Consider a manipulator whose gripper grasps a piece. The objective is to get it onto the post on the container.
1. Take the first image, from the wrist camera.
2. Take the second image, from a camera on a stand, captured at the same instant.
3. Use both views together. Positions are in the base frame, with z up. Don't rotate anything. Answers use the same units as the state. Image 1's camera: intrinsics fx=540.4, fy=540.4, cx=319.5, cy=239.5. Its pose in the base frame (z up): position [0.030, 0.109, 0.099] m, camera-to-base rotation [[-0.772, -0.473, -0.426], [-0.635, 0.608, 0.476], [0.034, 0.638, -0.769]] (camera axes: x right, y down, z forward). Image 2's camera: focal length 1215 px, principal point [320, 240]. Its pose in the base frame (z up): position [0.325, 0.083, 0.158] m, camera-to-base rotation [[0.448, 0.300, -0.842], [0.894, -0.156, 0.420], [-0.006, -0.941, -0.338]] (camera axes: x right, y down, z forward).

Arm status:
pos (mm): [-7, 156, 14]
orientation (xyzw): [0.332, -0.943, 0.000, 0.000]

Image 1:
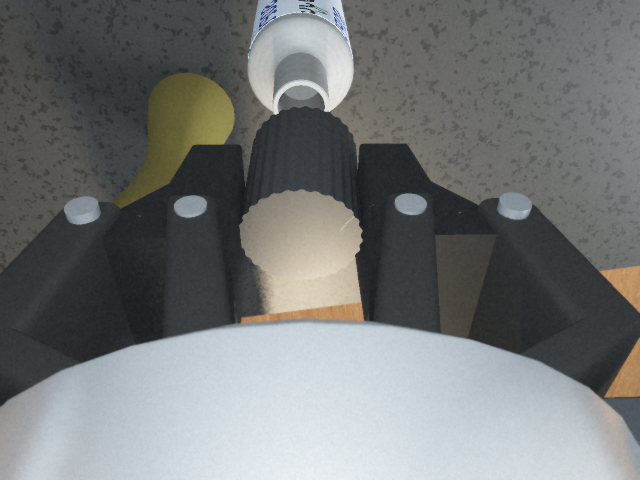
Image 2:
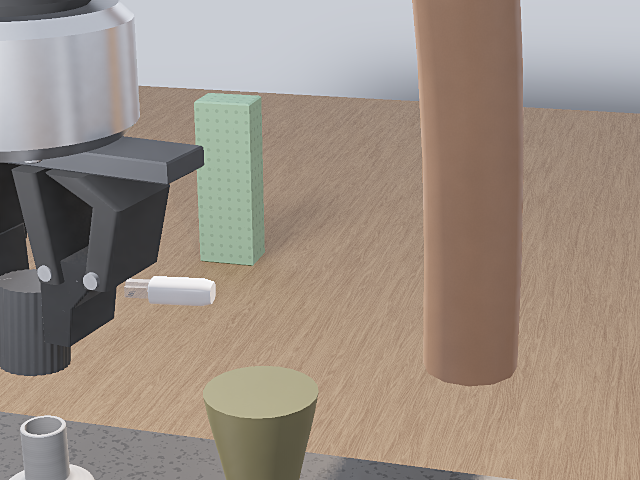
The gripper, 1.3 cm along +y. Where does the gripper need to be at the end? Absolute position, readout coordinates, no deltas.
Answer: [-7, 169, 14]
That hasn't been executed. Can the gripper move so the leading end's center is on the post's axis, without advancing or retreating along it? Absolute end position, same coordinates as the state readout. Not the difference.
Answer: [-7, 157, 14]
